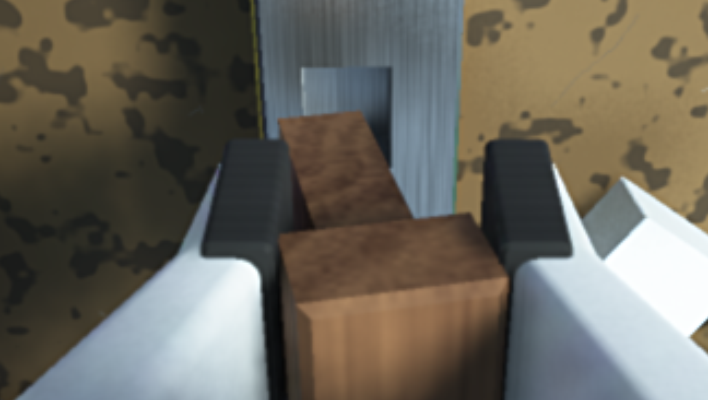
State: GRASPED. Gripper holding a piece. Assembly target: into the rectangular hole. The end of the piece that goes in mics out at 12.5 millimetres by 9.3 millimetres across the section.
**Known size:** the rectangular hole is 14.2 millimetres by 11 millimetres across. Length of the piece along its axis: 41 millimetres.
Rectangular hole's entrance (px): (347, 119)
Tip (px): (321, 165)
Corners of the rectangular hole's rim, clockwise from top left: (301, 68), (392, 66), (391, 168), (306, 170)
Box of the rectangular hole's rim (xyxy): [301, 66, 392, 170]
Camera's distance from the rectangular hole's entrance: 14.4 cm
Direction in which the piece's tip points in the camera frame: [-0.22, -0.52, 0.83]
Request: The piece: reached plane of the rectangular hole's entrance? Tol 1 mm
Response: No
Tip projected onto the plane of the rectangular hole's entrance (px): (320, 107)
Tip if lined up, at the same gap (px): (351, 178)
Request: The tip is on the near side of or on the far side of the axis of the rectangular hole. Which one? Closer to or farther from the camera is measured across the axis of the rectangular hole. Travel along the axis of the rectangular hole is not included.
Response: Near side
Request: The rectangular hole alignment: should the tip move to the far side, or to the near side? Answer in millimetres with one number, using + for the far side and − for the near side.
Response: +2
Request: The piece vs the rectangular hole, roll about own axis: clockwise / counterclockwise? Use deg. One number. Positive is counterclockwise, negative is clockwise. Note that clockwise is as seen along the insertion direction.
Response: 0.0
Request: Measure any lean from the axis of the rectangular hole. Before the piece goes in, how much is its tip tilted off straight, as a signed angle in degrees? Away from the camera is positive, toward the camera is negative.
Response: +1.7°
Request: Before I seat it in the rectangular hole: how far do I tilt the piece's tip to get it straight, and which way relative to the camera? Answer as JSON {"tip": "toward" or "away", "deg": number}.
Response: {"tip": "toward", "deg": 1.7}
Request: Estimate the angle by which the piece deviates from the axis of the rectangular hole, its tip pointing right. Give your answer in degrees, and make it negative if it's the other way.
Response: -9.6
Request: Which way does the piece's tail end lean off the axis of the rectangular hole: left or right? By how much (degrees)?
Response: Right, 9.6°
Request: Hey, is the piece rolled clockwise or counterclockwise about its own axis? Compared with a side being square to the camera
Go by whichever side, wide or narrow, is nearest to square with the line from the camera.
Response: Clockwise
